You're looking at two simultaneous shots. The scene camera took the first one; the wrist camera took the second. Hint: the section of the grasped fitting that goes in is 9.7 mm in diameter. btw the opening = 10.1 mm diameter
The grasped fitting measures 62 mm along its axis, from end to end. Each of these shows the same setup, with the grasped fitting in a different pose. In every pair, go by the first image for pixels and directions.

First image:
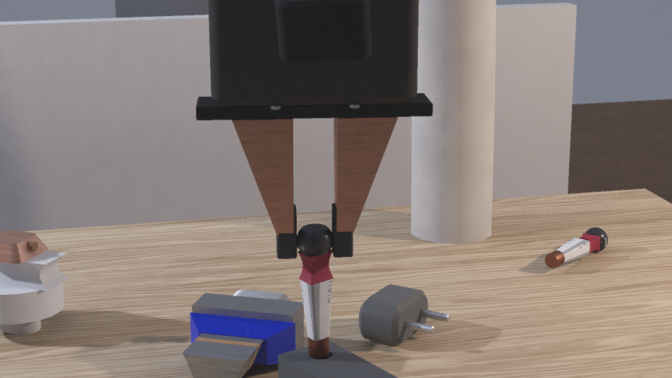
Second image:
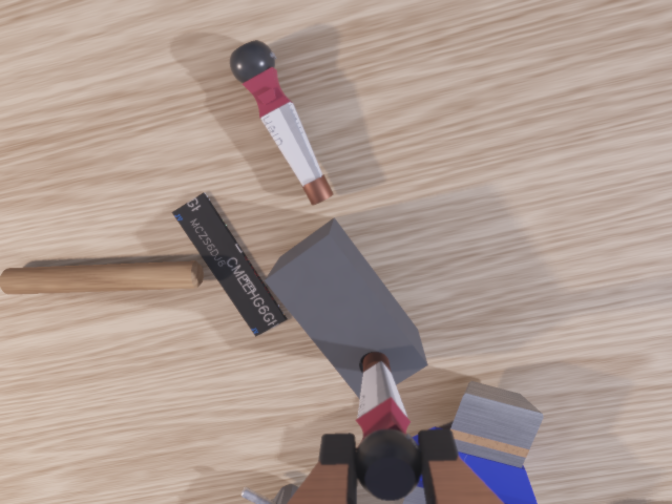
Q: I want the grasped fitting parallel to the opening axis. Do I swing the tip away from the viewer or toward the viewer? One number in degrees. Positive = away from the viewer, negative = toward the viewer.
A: -3
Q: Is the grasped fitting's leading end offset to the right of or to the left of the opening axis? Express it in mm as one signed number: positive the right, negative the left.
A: -0.7

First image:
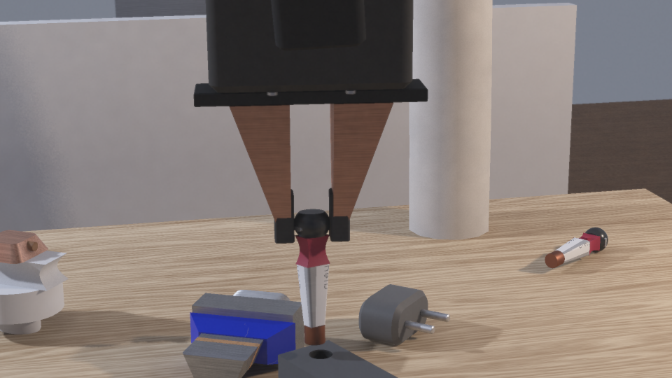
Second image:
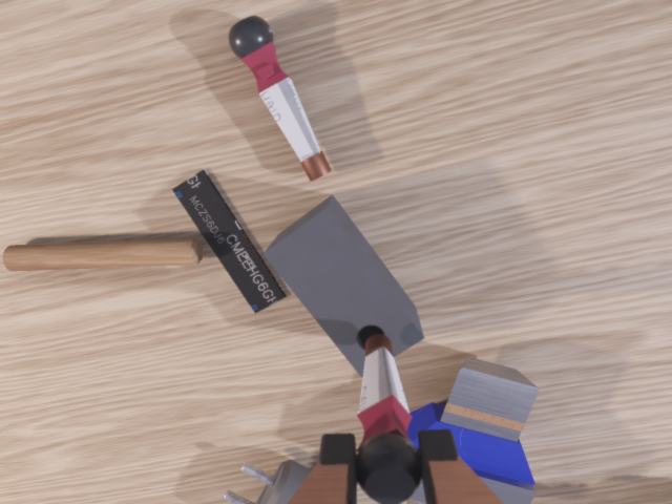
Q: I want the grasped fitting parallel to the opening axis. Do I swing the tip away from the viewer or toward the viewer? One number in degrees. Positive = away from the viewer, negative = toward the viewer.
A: 5
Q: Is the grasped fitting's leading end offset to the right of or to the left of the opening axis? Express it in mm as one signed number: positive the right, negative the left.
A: -2.6

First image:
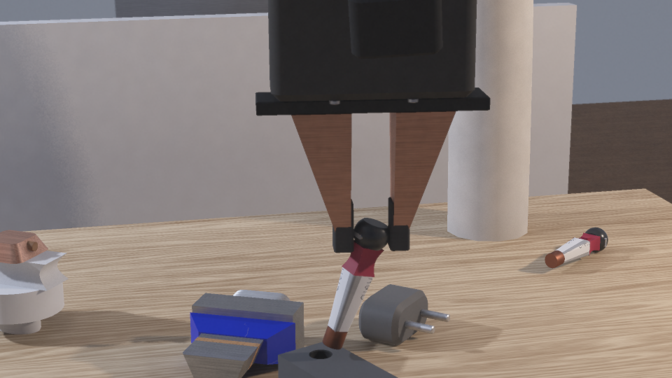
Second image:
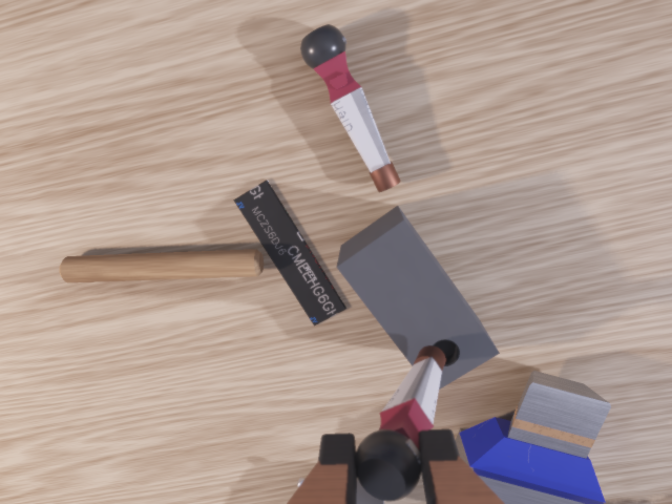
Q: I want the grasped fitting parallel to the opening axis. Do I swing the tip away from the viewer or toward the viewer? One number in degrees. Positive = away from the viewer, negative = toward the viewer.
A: 2
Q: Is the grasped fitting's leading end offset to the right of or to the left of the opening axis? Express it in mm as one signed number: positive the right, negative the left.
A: 5.3

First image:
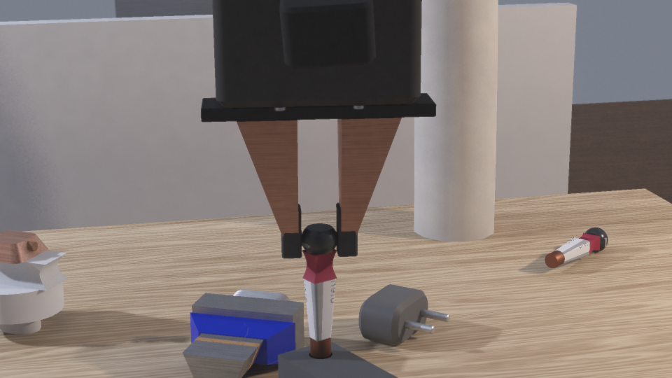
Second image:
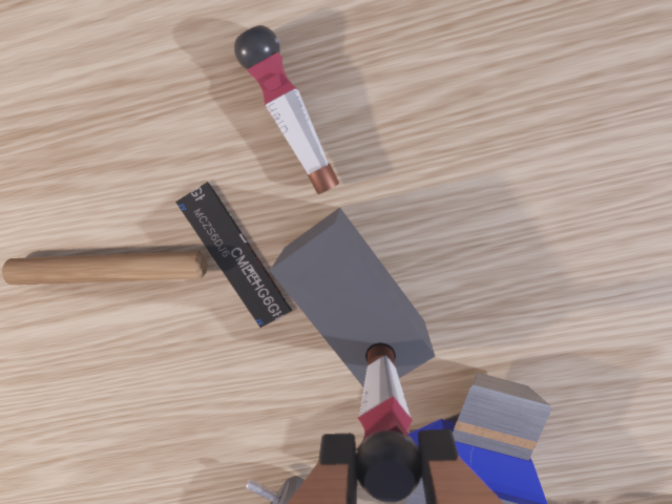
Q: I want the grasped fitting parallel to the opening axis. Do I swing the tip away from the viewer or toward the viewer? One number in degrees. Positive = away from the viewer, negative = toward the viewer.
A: 0
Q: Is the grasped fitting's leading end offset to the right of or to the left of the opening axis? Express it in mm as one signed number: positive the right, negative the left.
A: 0.0

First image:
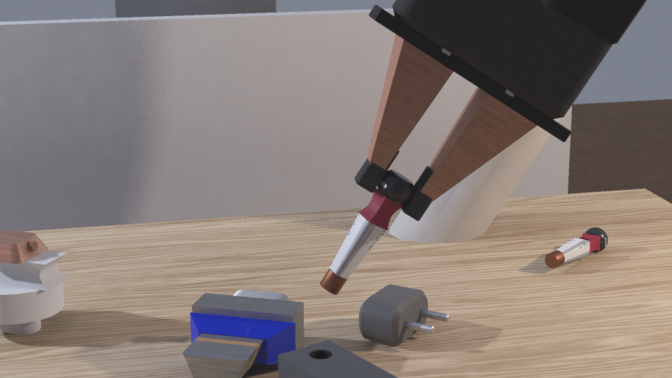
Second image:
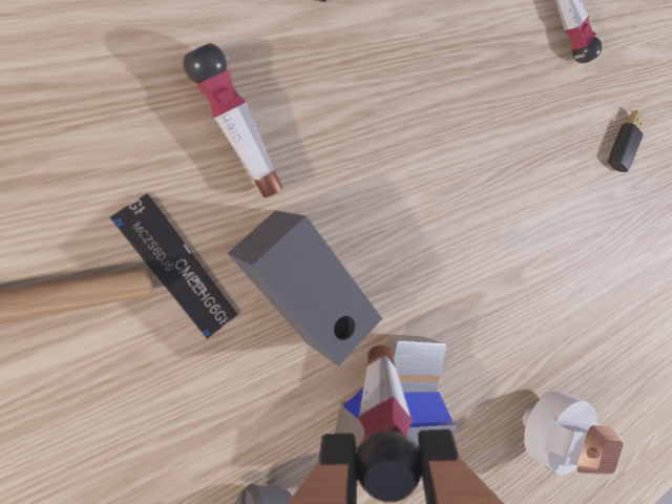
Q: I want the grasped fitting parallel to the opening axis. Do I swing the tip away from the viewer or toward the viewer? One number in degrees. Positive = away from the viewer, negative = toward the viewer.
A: 5
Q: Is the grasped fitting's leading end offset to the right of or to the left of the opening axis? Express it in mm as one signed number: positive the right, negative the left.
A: 3.9
